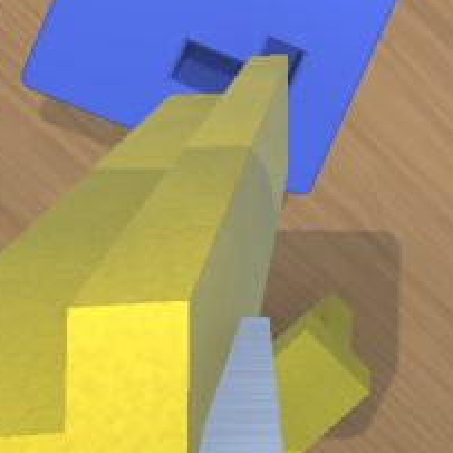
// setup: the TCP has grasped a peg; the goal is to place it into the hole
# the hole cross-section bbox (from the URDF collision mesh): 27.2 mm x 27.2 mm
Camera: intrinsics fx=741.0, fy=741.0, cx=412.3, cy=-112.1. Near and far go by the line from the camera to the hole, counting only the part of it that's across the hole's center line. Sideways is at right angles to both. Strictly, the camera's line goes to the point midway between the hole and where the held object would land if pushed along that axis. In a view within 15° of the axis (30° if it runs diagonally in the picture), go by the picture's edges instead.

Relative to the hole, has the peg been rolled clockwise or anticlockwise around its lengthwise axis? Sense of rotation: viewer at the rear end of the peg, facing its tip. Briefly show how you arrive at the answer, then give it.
Across its tip, its midline runs from x=170, y=116 to x=287, y=112
Matched to the hole, that would run from x=175, y=92 to x=282, y=136
So it's rolled about 24° anticlockwise
Answer: Anticlockwise

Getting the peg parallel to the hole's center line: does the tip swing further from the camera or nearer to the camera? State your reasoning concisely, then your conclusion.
If it were straight, the peg would be seen about 24° from end-on
It's seen about 14° from end-on
Its rear end leans 24 - 14 = 10° nearer to the camera, so its tip points further from the camera
Answer: Nearer

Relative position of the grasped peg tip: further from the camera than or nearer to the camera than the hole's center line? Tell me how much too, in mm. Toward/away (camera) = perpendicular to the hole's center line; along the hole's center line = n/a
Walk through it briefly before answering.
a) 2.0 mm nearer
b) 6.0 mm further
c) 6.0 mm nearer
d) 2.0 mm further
Tip at x=229, y=114, hole at x=229, y=82
Gap along the axis ≈ 11.7 mm
Pushed straight in, it lands at x=238, y=96
Its miss has a component of 8.2 px further from the camera
Scale that way ≈ 4.0 px/mm
Offset = 8.2 / 4.0 = 2.0 mm
Answer: d

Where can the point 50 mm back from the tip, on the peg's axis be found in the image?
x=187, y=184

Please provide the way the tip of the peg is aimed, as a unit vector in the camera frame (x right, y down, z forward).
[-0.11, 0.08, 0.99]

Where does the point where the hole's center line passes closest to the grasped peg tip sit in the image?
x=220, y=100
